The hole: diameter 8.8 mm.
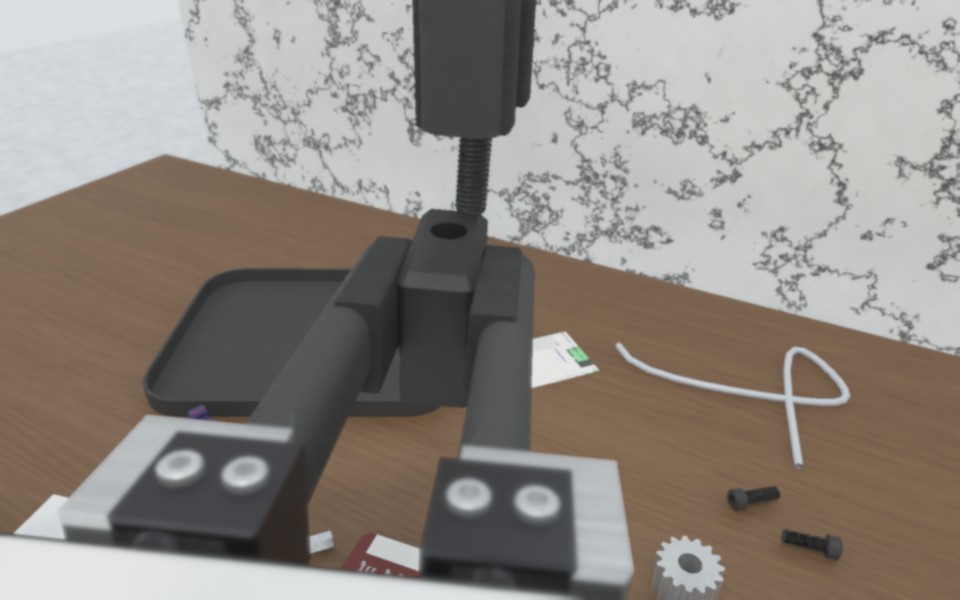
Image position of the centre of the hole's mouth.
(448, 230)

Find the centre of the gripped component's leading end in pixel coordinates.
(470, 208)

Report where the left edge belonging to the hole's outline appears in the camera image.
(430, 230)

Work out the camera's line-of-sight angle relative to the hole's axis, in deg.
63 deg

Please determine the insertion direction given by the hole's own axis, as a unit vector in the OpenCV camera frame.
[-0.05, 0.84, 0.53]

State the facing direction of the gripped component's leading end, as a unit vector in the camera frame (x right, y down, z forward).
[-0.07, 0.83, 0.55]

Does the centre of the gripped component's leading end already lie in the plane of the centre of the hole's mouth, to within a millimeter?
Yes

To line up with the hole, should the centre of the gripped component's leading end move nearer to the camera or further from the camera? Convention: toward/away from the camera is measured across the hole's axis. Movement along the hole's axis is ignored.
Nearer

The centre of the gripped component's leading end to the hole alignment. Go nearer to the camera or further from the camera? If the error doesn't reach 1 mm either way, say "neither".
Nearer
